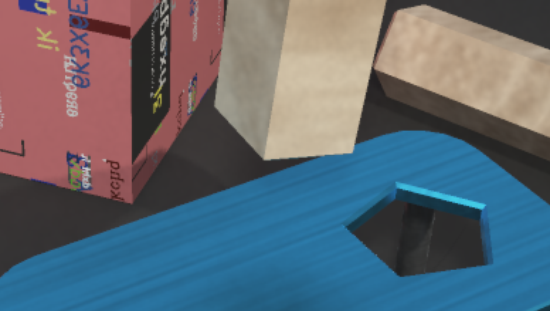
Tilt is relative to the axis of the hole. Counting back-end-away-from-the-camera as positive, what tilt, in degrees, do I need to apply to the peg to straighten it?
3.9 degrees

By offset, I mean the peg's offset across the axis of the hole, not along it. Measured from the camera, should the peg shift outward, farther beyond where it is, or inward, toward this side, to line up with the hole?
Outward

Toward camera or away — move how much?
4 mm away from the camera.

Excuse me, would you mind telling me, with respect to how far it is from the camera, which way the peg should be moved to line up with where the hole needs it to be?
Farther from the camera

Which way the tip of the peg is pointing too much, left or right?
It points too much to the left.

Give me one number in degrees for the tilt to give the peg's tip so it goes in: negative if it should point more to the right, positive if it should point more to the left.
-4.6°

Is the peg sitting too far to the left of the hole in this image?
Yes
